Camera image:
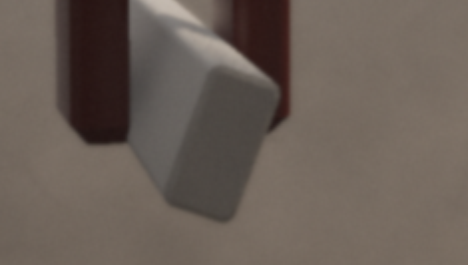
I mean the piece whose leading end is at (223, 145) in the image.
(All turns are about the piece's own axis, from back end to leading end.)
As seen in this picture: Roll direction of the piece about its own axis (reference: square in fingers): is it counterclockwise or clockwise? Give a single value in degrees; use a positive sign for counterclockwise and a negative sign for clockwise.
-22
